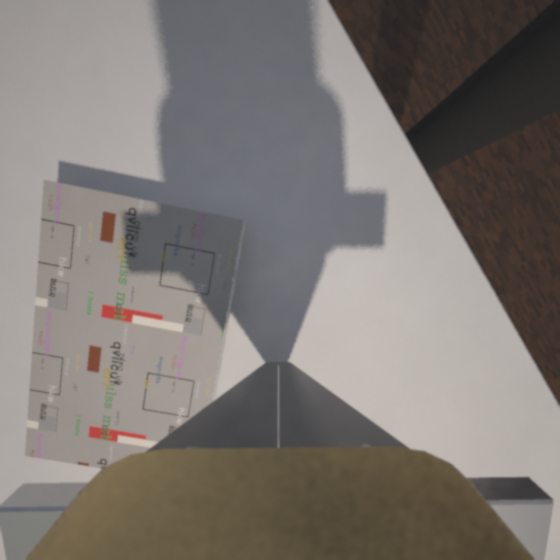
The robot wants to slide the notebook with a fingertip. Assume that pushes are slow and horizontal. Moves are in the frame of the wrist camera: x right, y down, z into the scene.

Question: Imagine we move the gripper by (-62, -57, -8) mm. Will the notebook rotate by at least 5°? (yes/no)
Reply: yes

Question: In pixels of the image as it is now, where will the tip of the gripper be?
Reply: (143, 254)

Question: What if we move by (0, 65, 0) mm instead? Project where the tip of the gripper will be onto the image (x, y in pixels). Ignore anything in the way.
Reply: (278, 501)

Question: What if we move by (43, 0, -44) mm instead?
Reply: (414, 424)
